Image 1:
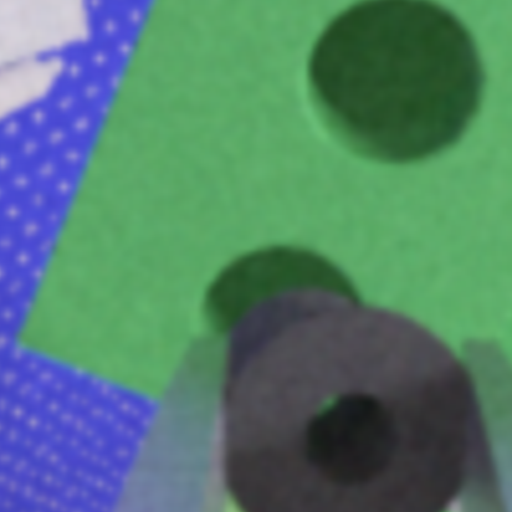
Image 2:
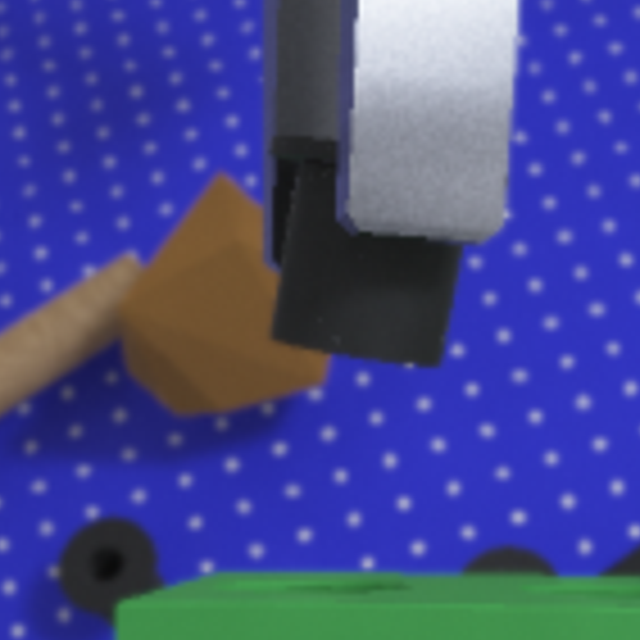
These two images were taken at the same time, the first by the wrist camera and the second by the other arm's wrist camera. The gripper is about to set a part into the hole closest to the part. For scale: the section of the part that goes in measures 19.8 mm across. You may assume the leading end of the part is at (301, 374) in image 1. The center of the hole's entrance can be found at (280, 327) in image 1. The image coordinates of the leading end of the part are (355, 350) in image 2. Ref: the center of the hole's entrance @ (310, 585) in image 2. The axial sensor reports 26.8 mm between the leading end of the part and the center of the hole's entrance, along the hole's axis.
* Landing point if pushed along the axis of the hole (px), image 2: (352, 586)

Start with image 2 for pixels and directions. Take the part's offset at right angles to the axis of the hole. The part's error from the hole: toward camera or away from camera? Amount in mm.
Toward camera, 2 mm.
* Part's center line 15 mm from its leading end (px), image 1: (334, 415)
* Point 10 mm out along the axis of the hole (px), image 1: (278, 354)
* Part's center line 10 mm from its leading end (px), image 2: (370, 264)
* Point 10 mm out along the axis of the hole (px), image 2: (311, 498)

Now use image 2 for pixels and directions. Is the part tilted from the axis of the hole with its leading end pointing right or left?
Left
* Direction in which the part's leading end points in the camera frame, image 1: [-0.21, -0.30, 0.93]
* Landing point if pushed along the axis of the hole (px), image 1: (303, 297)

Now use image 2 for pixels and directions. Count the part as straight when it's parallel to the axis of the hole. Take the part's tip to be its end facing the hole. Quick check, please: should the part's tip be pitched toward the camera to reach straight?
Yes

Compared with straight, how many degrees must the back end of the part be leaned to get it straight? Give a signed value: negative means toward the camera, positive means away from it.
+11°
